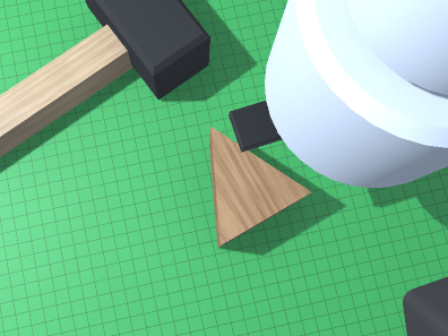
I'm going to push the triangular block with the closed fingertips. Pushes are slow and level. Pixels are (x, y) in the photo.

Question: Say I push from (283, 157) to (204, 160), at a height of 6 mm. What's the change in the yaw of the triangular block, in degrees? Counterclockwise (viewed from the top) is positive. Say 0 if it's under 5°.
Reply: 31
